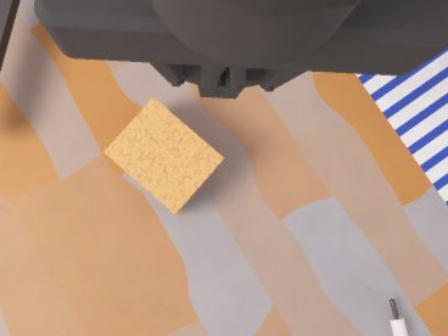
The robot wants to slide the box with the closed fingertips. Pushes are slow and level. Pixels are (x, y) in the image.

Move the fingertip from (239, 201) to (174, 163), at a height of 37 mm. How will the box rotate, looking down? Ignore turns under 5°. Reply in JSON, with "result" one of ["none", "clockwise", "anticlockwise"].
{"result": "none"}
